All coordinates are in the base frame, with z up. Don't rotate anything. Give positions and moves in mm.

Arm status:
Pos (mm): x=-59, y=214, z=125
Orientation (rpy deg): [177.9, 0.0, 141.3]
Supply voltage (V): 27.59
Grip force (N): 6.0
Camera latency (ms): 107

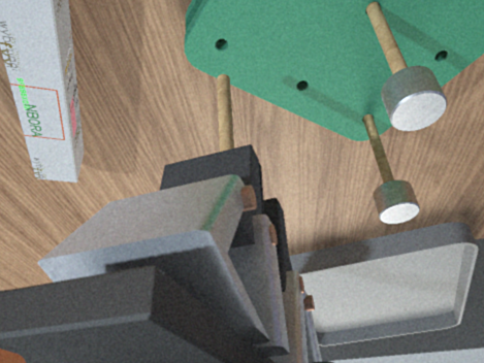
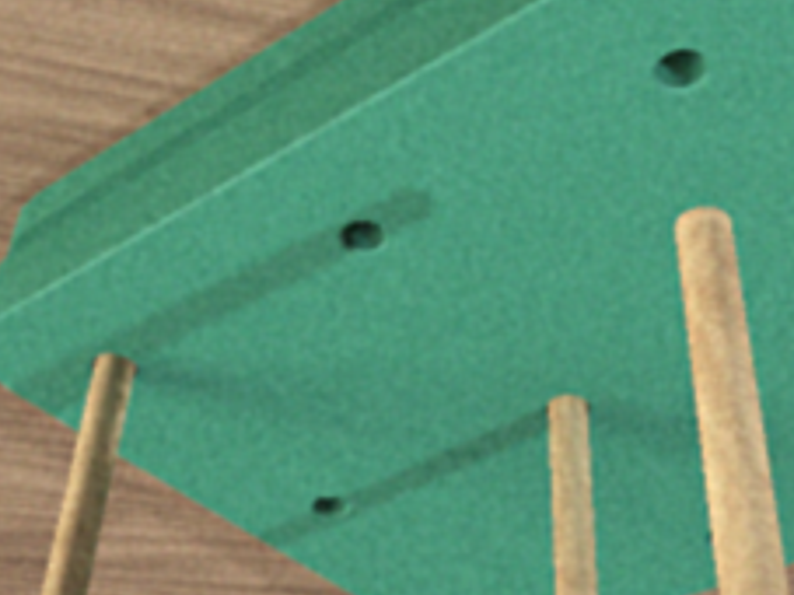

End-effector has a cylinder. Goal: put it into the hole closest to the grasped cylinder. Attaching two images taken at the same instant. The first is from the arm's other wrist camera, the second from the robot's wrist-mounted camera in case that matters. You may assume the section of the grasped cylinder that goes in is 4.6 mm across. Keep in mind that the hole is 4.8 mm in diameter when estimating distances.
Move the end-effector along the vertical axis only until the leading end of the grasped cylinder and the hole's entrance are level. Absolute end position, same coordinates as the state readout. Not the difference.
x=-59, y=214, z=105
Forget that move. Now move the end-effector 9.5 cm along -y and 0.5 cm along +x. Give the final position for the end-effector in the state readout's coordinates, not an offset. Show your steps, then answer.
Now at x=-59, y=214, z=125
Move by x=5, y=-95, z=0
x: -59 + 5 = -54
y: 214 - 95 = 119
z: 125 + 0 = 125
=> x=-54, y=119, z=125
